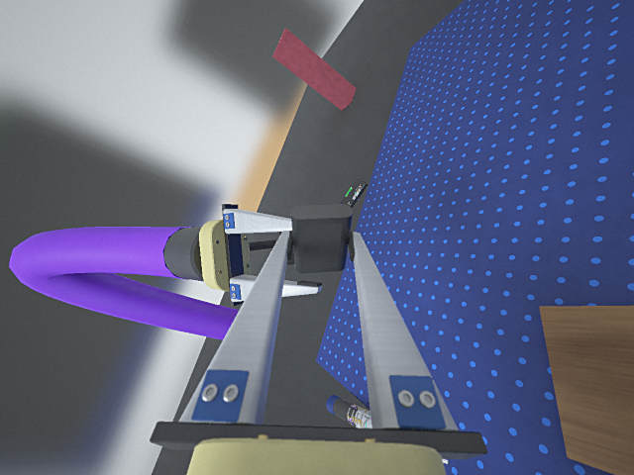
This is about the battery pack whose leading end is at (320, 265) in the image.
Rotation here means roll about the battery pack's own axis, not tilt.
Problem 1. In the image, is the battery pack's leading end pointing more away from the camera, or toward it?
away
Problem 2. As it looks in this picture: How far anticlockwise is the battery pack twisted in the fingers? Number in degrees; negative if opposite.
6
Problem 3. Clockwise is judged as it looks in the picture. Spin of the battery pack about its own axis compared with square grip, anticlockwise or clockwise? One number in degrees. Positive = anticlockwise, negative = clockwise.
6
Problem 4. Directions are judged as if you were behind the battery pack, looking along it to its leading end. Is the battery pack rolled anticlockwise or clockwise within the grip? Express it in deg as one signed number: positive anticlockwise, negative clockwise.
6
